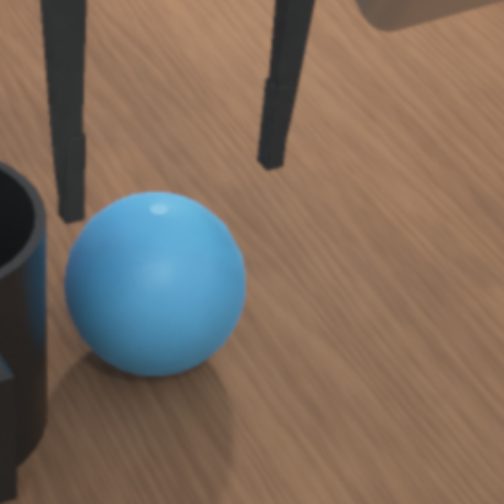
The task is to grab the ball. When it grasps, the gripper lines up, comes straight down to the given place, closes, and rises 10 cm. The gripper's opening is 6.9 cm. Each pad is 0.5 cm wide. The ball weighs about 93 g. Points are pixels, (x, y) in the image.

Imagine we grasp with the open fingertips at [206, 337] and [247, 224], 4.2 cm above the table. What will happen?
It slips out as the fingers close.
